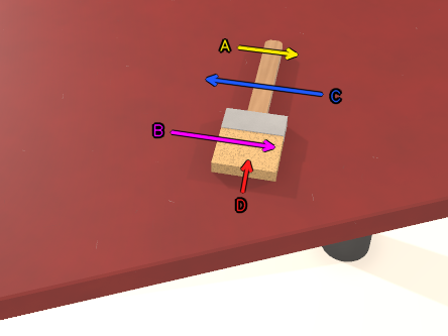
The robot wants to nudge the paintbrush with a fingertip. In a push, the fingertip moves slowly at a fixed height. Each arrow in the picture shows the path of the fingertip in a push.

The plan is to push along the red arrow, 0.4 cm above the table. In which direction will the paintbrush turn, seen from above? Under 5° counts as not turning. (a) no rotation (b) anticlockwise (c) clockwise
a
